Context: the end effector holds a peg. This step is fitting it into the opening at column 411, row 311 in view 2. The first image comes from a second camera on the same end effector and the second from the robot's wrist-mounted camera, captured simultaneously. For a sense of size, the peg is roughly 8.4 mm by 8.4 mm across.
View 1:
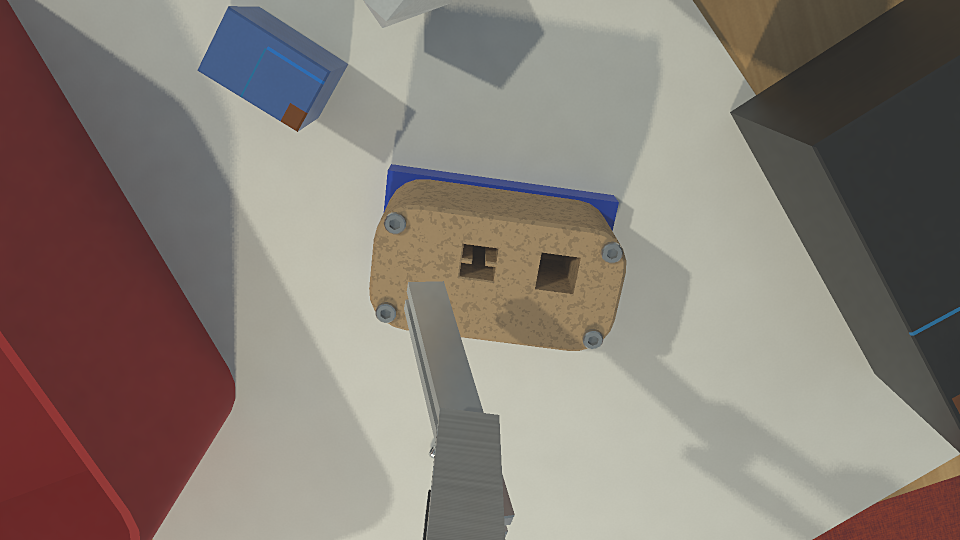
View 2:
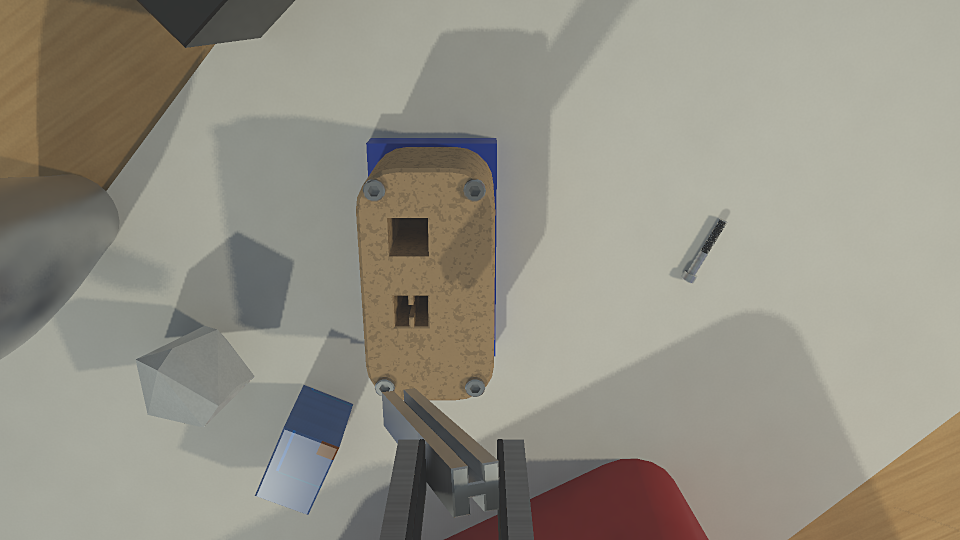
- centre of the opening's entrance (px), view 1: (478, 263)
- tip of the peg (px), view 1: (423, 294)
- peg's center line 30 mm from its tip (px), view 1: (450, 394)
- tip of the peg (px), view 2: (399, 406)
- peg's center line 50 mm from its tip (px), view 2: (458, 470)
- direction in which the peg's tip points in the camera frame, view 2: [-0.33, -0.05, 0.94]
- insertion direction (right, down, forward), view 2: [0.00, -0.35, 0.94]
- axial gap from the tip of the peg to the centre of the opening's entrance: 0.0284 m
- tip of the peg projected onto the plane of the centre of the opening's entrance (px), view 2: (409, 353)
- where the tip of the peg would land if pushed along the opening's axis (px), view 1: (431, 254)
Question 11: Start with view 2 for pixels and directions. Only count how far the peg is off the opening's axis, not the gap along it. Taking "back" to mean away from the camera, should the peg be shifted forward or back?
forward
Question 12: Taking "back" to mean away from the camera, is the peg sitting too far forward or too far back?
too far back
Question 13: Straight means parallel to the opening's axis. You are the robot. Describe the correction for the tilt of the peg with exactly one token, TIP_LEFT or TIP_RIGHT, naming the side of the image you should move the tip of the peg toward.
TIP_RIGHT
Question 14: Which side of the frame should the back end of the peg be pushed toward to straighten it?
Left
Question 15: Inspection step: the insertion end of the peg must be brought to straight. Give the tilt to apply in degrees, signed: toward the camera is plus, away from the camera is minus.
22°
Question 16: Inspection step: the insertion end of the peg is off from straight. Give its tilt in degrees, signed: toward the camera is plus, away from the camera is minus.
-22°
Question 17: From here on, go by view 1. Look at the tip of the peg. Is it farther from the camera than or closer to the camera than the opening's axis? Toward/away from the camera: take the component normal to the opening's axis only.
closer
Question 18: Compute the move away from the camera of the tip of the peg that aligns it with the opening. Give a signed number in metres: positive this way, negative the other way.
0.0012
